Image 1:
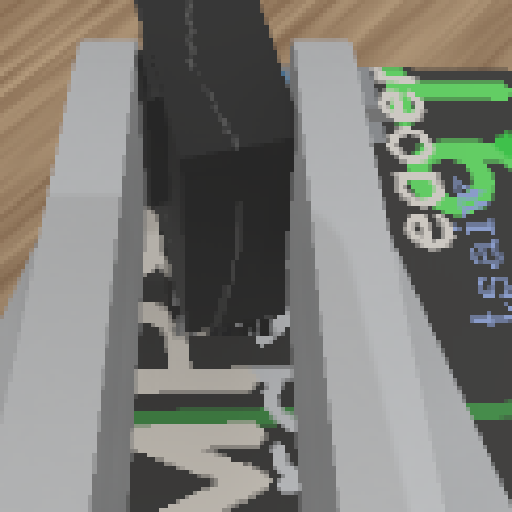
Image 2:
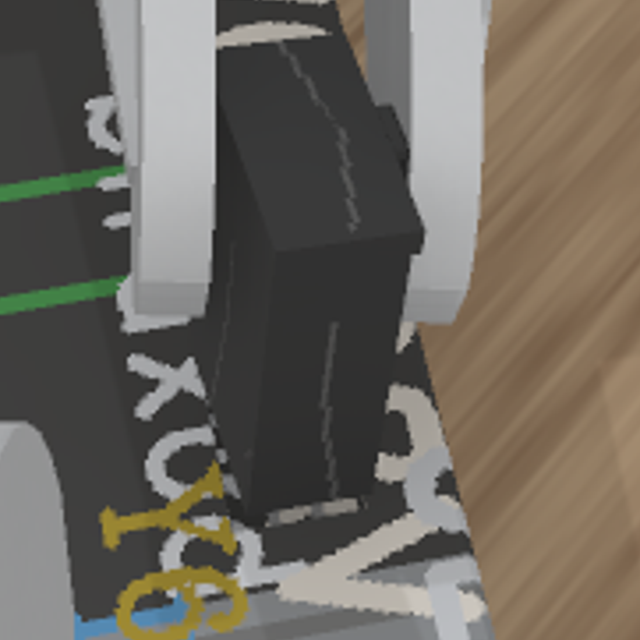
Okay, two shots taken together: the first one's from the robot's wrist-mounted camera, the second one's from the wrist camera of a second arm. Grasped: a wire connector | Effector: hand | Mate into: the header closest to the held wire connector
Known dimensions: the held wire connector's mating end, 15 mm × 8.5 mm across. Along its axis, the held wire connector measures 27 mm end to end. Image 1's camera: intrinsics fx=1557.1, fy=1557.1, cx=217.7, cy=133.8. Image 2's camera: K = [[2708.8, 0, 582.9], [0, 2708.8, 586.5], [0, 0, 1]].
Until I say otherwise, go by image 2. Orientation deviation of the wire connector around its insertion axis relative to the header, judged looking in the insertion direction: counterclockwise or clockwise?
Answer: counterclockwise
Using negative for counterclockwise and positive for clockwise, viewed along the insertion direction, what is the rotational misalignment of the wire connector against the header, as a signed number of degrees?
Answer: -7°
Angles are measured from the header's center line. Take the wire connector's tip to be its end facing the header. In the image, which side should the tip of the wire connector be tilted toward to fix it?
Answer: Right
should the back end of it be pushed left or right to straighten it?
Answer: left
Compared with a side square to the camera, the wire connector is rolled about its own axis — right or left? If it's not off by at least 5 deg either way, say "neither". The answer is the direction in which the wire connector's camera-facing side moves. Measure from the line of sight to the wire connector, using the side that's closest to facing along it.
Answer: right
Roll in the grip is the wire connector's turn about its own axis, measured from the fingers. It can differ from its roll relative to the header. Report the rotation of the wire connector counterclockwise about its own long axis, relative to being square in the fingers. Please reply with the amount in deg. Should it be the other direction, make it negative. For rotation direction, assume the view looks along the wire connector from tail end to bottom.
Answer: 13
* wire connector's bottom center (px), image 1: [215, 252]
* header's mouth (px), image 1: [213, 258]
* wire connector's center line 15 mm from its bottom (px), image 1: [215, 151]
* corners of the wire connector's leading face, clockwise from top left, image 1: [150, 191], [242, 174], [284, 315], [186, 335]
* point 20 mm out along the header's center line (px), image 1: [258, 123]
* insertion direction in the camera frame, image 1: [-0.18, 0.58, 0.79]
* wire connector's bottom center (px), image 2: [278, 420]
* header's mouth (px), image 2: [280, 430]
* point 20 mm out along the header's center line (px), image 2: [246, 228]
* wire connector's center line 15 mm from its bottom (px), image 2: [296, 270]
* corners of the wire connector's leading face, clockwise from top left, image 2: [188, 345], [308, 326], [371, 497], [246, 519]
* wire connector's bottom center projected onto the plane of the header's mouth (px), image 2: [280, 429]
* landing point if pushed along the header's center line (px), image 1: [213, 258]
